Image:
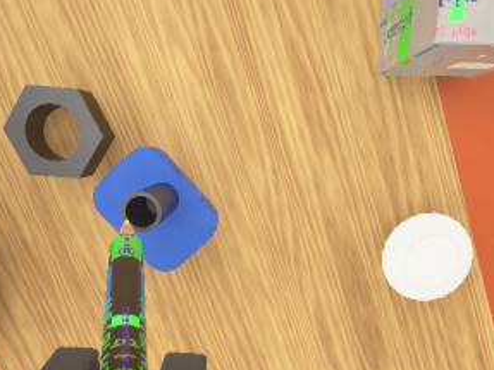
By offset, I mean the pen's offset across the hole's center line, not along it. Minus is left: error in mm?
-2.7 mm

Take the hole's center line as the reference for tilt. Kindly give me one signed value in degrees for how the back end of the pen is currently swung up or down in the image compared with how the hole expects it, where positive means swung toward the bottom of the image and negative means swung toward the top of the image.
+16°

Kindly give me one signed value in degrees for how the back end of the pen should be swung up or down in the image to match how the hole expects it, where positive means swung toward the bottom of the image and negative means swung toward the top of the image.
-16°

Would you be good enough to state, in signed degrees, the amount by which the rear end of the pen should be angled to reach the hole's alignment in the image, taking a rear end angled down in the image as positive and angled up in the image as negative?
-16°

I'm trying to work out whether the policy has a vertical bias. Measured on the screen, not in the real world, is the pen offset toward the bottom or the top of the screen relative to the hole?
Bottom

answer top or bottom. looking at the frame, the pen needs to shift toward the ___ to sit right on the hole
top

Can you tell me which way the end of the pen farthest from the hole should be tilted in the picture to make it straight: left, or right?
Left

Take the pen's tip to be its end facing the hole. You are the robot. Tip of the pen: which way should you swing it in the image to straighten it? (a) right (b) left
a

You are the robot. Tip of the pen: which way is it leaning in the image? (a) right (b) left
b
